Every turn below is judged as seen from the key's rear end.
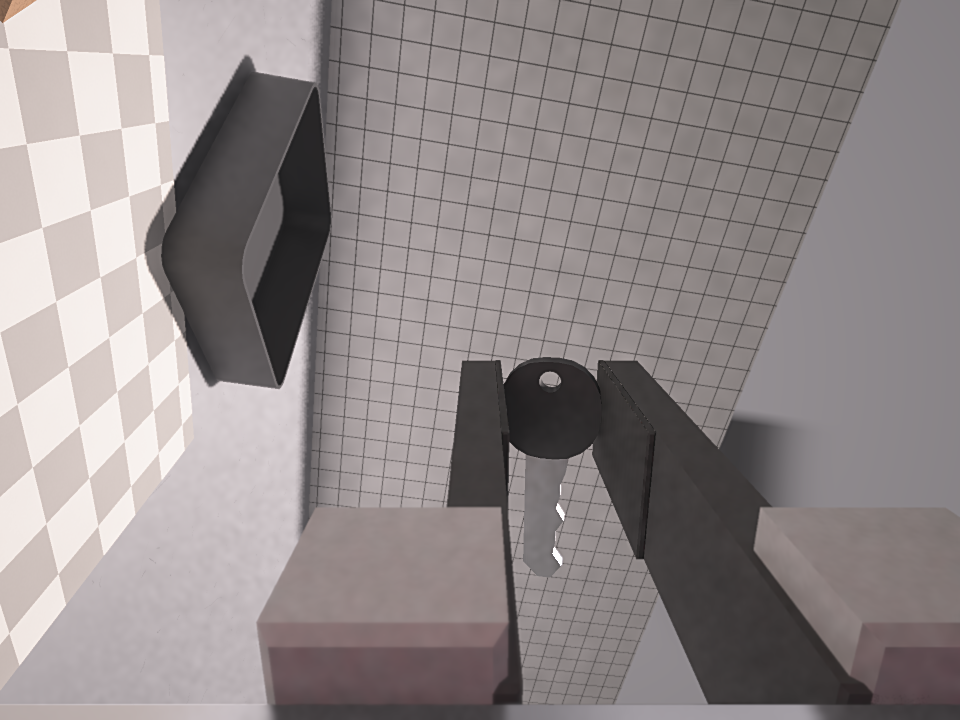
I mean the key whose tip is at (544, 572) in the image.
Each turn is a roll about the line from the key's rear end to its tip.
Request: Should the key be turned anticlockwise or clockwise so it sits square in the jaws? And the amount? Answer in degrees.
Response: 12° anticlockwise
